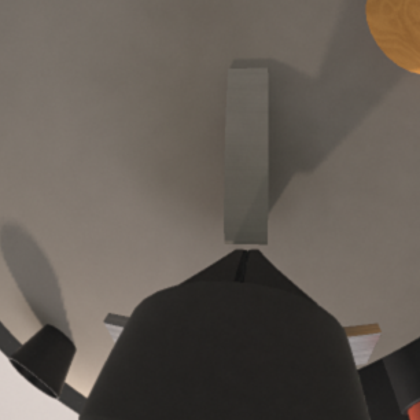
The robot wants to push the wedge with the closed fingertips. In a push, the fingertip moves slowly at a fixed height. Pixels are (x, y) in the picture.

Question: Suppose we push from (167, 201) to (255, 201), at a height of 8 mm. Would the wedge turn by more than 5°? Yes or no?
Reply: Yes
